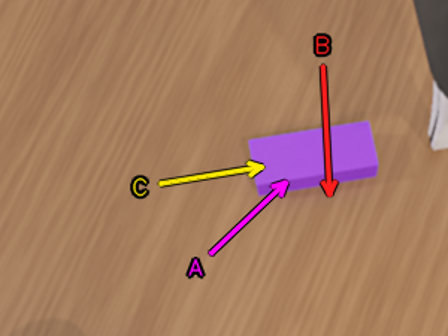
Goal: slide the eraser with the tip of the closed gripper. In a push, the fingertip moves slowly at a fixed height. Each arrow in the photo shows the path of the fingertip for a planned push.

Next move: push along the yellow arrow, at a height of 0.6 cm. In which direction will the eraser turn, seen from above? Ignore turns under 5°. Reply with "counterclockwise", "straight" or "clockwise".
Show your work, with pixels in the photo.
The push goes from (160, 183) to (261, 167).
In the photo, it goes mostly right.
The center of mass is at (313, 158).
The push's line passes through the center of mass.
Pushing right, through the center of mass, slides it with almost no turn.
Answer: straight
